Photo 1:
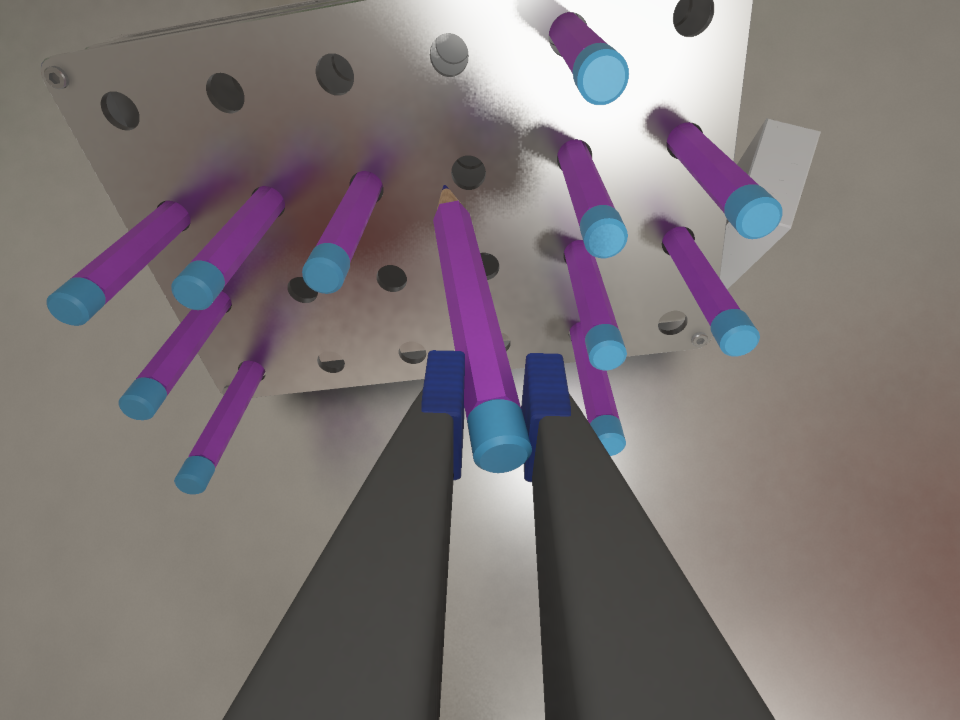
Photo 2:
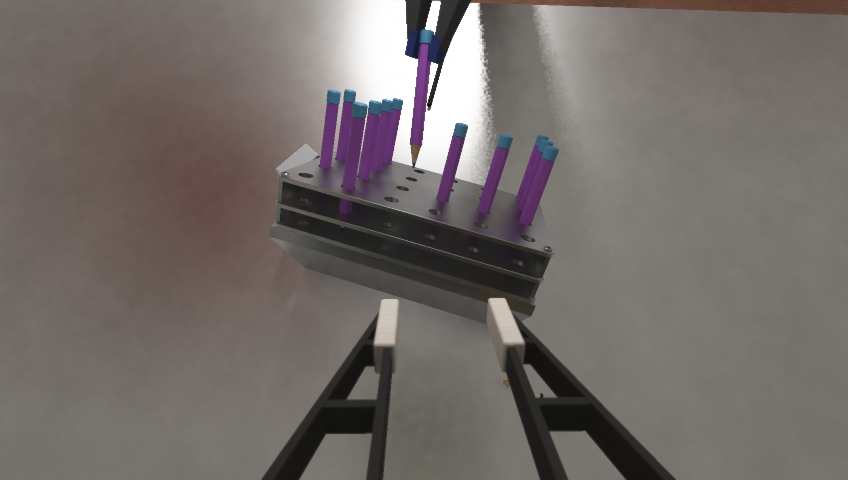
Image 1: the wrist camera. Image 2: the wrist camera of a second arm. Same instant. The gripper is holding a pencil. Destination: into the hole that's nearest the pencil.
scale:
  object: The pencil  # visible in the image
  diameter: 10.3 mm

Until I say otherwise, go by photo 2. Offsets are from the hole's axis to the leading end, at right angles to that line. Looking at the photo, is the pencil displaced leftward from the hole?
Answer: No
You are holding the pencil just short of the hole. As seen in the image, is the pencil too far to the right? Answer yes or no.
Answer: Yes
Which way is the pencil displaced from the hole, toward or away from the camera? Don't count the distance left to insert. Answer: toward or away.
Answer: toward
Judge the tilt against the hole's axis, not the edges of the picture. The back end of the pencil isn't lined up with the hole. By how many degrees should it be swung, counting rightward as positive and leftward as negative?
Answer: +7°
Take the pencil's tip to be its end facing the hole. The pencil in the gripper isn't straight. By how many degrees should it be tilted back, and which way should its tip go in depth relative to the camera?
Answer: 9°, tip away from the camera
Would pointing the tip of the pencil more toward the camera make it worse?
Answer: Yes
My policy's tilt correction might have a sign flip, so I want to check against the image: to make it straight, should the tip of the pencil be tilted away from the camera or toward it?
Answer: The tip should be tilted away from the camera.
